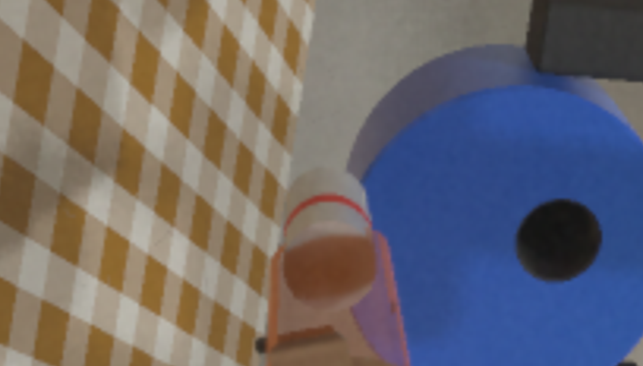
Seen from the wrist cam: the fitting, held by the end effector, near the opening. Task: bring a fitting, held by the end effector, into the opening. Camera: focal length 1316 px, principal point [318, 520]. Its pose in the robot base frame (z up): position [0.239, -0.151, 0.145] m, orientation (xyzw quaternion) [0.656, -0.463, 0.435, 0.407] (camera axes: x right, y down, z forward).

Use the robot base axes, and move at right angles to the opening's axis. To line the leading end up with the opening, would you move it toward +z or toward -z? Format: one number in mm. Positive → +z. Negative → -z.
26.7
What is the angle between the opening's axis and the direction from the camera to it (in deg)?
19.9°
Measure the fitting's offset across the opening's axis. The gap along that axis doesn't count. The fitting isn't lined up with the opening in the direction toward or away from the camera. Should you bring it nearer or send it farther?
Farther
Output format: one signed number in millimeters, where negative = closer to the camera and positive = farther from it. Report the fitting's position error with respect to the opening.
-13.3
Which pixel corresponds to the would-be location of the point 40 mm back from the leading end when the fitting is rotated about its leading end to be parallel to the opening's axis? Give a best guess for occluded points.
[315, 343]
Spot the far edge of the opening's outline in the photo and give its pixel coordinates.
[563, 278]
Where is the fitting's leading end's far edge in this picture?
[334, 244]
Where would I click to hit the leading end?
[326, 207]
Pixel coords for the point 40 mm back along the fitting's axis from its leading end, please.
[335, 350]
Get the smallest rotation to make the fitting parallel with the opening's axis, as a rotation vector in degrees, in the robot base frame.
[-2, -1, -1]
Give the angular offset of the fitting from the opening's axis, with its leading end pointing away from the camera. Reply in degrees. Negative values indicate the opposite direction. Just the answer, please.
-1.4
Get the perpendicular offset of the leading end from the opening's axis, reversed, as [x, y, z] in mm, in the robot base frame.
[-0.5, -11.5, 26.7]
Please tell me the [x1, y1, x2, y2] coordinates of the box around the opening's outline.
[518, 202, 598, 279]
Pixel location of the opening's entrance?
[558, 241]
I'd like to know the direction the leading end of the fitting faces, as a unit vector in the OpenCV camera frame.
[-0.02, -0.51, 0.86]
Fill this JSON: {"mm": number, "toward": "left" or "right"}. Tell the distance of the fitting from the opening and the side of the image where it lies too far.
{"mm": 25.8, "toward": "left"}
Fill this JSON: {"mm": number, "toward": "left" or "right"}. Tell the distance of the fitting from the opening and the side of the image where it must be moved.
{"mm": 25.8, "toward": "right"}
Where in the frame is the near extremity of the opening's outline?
[552, 202]
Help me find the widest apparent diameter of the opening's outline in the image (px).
82 px
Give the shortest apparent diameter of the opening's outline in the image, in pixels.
75 px
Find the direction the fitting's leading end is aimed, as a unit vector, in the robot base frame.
[0.66, -0.68, -0.33]
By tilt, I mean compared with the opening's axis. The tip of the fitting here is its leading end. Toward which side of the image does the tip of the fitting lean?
Left
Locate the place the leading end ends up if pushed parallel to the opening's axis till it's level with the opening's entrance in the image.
[328, 180]
